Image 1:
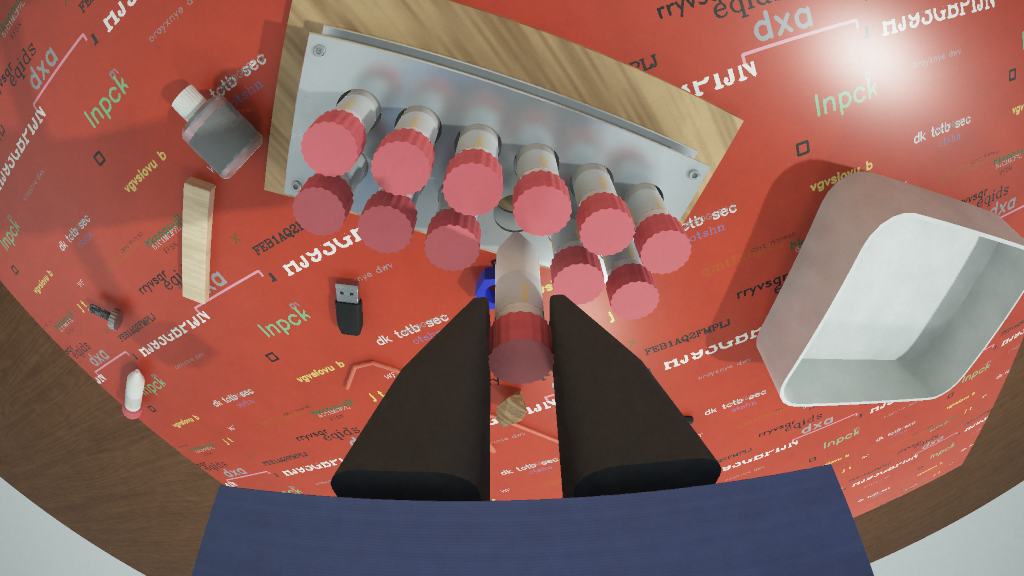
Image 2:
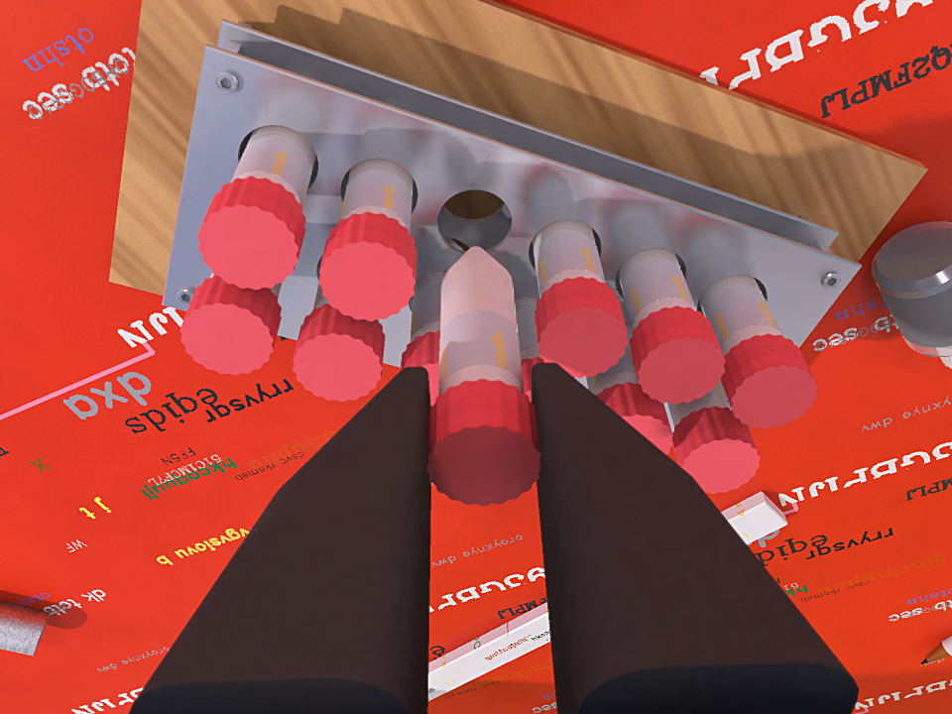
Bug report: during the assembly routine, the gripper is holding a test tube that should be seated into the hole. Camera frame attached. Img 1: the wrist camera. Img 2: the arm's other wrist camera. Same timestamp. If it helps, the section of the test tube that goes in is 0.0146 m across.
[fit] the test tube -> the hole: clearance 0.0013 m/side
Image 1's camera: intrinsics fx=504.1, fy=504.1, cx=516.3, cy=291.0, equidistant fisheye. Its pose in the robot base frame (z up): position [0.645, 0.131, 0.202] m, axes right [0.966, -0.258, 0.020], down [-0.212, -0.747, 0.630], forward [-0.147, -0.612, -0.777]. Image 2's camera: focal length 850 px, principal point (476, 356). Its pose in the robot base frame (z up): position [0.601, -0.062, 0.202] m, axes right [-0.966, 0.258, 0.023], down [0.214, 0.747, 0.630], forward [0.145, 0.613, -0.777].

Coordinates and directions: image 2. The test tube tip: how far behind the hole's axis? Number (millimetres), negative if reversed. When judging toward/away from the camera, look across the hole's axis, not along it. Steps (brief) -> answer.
Image 2: tip at (475, 253), hole at (474, 223)
Image 1: tip at (516, 235), hole at (515, 213)
Let g be the gap along the axis, d the offset away from image 2's camera, and s the offset to the right in image 2
s ≈ -0.1 mm
In image 2 it looks 6.4 mm out along the axis: 0.5 g + 0.86 d = 6.4
In image 1 it looks 8.1 mm out along the axis: 0.5 g - 0.86 d + 0.01 s = 8.1
Solving: g = 14.5 mm, d = -1.0 mm
=> -1.0
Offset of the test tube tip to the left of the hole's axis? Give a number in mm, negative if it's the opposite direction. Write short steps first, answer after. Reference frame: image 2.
Tip at (475, 253), hole at (474, 223)
Gap along the axis ≈ 14.4 mm
Pushed straight in, it lands at (474, 219)
Its miss has a component of 0.3 px to the left
Scale that way ≈ 4.39 px/mm
Offset = 0.3 / 4.39 = 0.1 mm
=> 0.1
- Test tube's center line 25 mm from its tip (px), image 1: (517, 277)
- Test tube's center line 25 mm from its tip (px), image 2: (478, 323)
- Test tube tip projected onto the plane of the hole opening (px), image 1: (515, 216)
